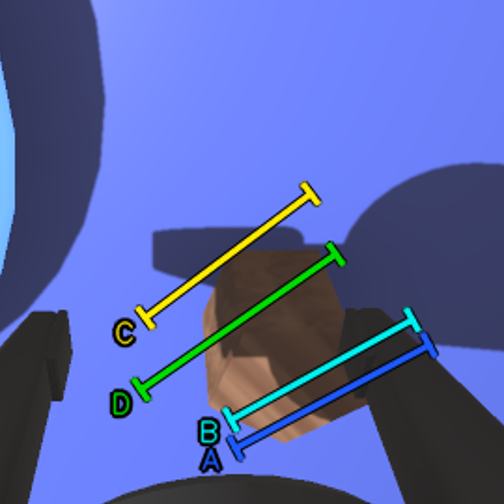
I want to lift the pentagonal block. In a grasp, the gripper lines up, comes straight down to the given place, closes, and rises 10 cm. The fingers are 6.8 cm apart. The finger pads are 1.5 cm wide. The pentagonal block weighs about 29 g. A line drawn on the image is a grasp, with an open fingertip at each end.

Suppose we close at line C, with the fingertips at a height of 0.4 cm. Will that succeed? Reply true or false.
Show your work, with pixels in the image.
Open fingertips: (145, 317) and (310, 193)
Way in: clear.
The fingers overlap it by 3.3 cm from their tips.
They meet a corner or a slope.
That's too steep for friction to hold.
Answer: false
